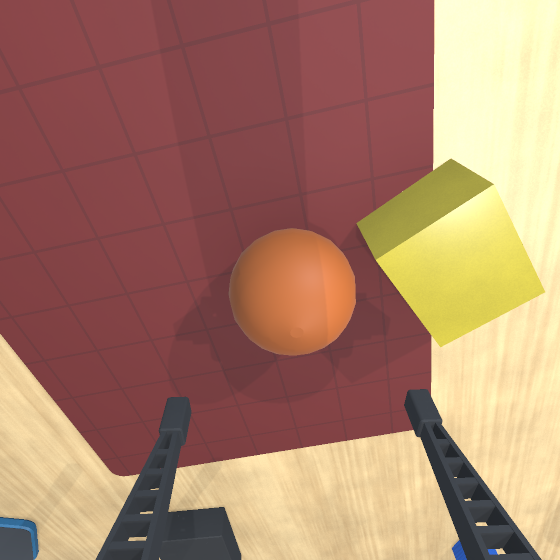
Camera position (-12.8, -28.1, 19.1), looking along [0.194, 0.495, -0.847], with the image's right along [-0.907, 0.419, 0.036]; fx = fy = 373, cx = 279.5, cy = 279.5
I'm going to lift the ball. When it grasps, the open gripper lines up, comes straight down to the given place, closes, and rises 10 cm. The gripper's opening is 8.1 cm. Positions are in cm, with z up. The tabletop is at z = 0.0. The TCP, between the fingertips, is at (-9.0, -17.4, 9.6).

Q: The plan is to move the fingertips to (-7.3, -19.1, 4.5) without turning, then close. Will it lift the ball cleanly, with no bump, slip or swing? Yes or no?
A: No
